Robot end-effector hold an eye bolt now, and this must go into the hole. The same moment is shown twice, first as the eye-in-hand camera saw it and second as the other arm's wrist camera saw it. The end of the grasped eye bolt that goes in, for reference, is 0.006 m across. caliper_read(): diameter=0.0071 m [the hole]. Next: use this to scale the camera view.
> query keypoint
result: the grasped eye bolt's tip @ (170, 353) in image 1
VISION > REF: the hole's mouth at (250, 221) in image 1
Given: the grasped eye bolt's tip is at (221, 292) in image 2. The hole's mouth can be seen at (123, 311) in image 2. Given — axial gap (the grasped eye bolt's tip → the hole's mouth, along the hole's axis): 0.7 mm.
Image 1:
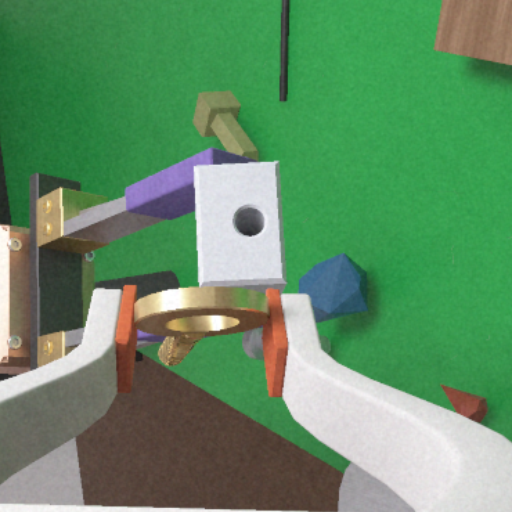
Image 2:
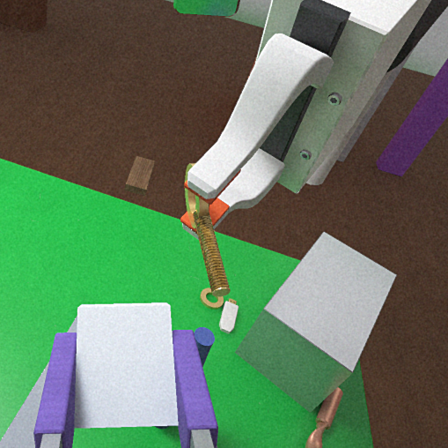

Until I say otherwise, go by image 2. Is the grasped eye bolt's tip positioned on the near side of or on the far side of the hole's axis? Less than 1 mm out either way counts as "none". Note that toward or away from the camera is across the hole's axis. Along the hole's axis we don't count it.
near side

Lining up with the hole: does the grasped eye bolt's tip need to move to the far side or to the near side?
far side

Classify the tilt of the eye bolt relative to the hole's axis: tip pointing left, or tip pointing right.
right

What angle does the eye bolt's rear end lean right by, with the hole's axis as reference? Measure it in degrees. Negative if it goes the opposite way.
-5.4

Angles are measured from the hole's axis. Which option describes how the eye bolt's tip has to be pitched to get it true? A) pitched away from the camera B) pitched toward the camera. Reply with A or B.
A

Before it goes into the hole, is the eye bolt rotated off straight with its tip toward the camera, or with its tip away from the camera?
It's rotated with its tip toward the camera.

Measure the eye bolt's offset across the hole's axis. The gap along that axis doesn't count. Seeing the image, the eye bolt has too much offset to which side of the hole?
The right
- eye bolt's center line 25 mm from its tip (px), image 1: (188, 331)
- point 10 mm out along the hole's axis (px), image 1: (252, 208)
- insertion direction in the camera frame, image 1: [0.04, 0.16, 0.99]
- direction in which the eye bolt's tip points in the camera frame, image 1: [-0.16, 0.24, 0.96]
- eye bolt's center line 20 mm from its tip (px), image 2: (207, 239)
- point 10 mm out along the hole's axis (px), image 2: (123, 284)
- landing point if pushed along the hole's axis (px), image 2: (221, 295)
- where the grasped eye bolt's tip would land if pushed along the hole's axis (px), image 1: (171, 354)
